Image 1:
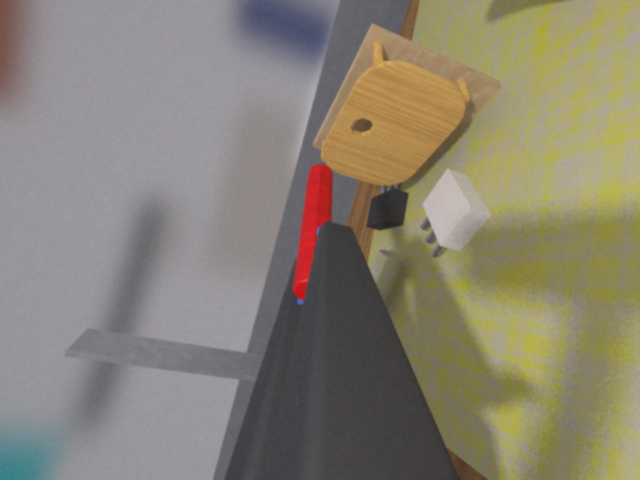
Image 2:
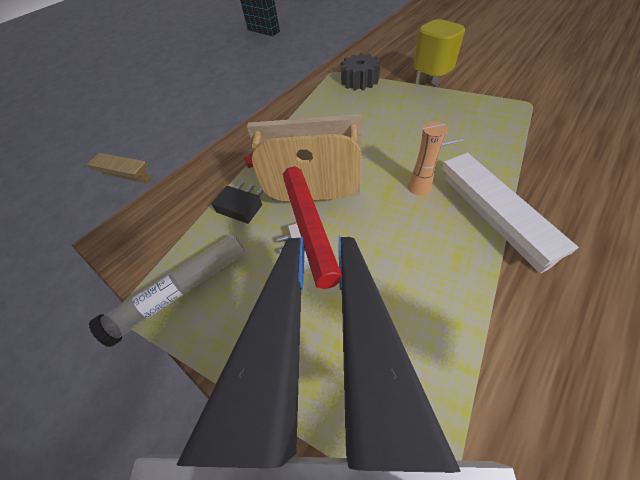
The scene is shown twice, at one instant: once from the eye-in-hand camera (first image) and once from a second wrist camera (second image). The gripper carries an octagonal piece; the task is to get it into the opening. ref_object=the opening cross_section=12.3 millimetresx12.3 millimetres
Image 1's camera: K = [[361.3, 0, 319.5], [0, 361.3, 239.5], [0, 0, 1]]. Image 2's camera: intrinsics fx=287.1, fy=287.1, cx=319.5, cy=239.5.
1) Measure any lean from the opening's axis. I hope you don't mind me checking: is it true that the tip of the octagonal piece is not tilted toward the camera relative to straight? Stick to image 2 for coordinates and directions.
Yes

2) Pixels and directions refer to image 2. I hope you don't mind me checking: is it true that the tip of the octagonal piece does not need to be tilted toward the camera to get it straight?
No

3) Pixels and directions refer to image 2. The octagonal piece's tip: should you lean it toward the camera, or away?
toward

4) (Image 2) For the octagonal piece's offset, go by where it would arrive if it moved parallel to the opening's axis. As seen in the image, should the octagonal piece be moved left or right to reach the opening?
Right

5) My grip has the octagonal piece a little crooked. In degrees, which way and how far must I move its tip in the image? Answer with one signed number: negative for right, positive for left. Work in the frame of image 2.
-15°

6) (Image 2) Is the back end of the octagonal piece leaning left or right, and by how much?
Right, 15°

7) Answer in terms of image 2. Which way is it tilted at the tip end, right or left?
left

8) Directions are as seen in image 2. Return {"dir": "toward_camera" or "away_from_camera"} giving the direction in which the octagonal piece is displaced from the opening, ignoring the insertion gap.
{"dir": "toward_camera"}
